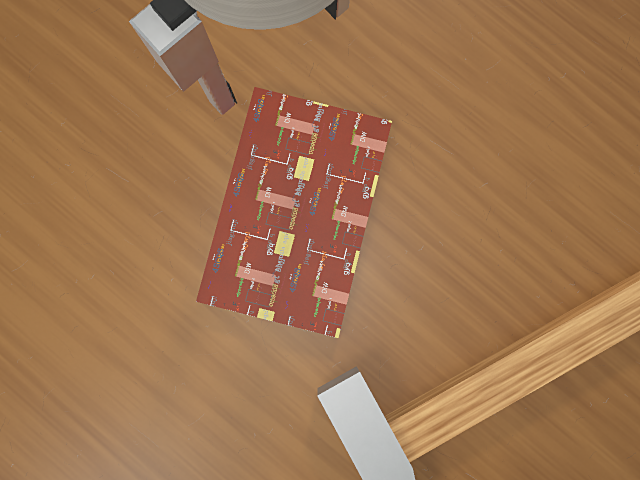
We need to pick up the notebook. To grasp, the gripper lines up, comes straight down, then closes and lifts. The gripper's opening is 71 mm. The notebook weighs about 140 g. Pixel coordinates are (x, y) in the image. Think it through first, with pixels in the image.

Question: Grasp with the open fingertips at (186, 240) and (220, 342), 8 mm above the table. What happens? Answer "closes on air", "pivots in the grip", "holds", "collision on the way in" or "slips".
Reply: Way in: clear.
The fingers overlap it by 5 mm from their tips.
They meet a corner or a slope.
That's too steep for friction to hold.
Answer: slips
